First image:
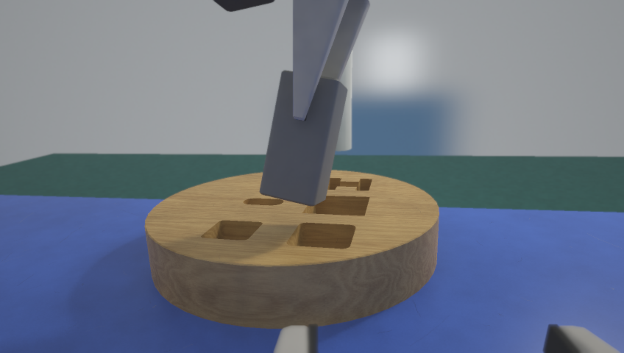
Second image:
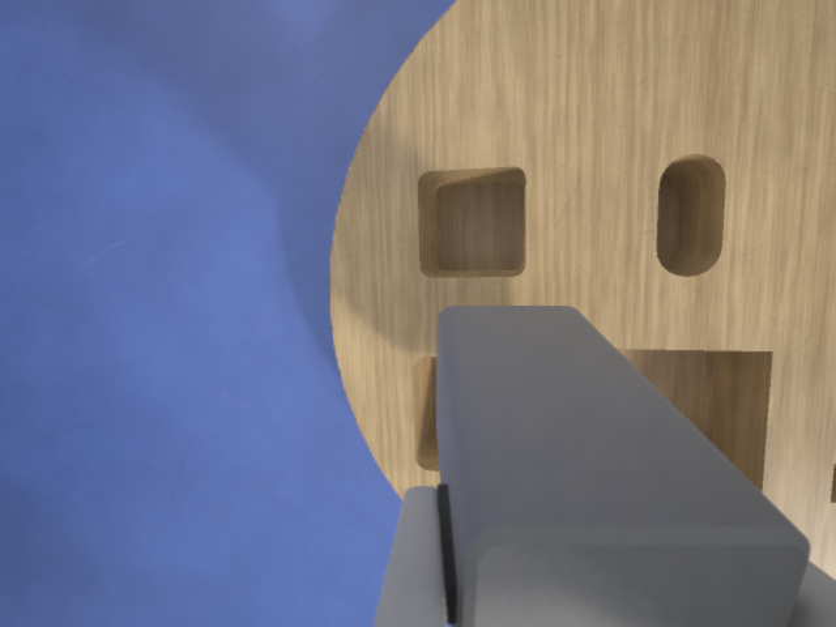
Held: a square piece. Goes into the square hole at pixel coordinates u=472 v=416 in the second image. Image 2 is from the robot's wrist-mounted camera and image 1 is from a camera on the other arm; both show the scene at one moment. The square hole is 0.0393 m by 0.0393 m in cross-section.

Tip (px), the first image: (293, 197)
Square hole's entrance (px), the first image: (322, 234)
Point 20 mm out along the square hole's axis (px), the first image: (321, 204)
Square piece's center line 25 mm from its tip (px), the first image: (300, 160)
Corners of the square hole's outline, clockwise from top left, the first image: (300, 222), (356, 225), (349, 249), (284, 245)
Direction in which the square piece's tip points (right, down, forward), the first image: [-0.19, 0.98, 0.10]
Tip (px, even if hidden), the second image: (505, 369)
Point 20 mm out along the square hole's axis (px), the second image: (467, 441)
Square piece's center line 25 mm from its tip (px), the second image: (524, 419)
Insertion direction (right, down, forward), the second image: [0.20, -0.14, 0.97]
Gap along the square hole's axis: 20.8 mm
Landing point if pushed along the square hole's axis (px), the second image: (506, 352)
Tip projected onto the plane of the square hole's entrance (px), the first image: (294, 226)
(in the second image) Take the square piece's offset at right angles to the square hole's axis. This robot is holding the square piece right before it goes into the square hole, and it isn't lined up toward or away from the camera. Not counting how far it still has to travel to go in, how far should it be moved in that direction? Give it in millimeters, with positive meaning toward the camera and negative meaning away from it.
-22.8 mm
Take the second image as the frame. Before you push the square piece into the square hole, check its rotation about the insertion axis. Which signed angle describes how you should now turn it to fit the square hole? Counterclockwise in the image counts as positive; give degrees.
+2°
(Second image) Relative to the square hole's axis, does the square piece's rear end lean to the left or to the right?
Right
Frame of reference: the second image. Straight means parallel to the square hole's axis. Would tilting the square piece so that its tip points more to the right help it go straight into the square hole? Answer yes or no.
yes
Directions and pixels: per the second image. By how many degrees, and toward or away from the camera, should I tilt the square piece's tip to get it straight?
9 degrees, away from the camera.
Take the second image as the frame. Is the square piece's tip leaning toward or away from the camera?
It's leaning toward the camera.
